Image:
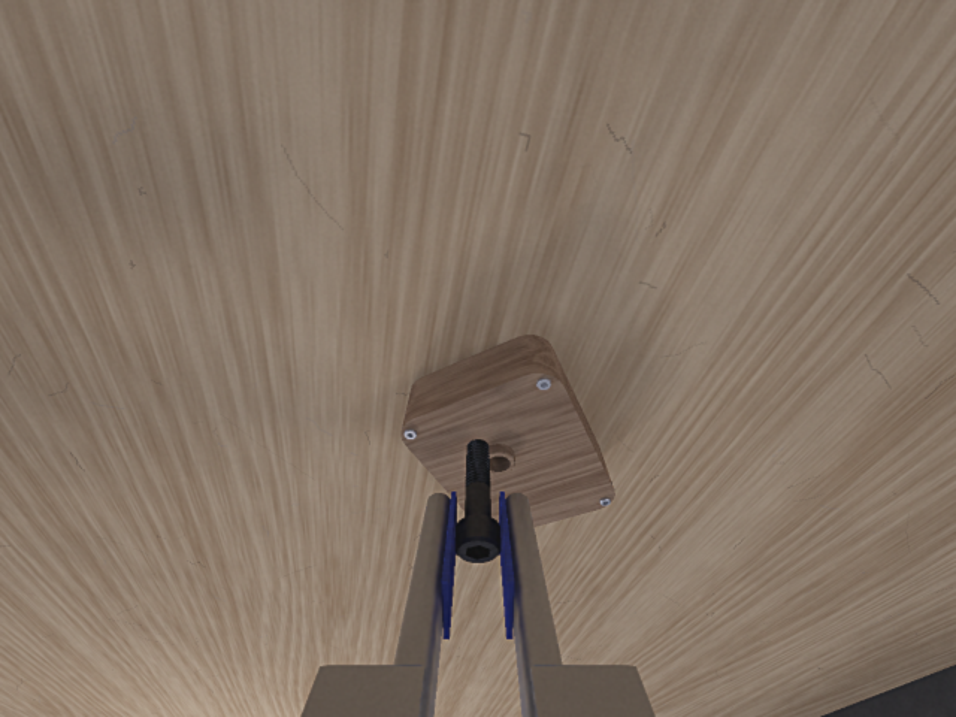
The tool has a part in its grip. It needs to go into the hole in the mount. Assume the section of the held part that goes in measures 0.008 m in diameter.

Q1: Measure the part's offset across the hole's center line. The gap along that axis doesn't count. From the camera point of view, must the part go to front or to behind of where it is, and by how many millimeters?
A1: To behind, 15 mm
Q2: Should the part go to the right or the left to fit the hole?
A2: It should go to the right.
